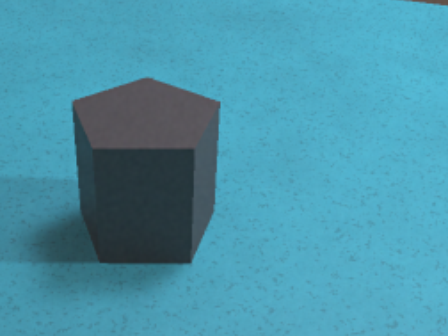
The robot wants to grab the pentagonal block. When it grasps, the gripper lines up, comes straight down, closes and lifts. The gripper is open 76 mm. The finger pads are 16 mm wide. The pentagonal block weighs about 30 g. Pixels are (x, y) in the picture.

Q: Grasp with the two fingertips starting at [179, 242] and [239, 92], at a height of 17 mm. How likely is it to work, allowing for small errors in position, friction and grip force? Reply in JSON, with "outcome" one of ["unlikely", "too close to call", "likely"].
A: {"outcome": "likely"}
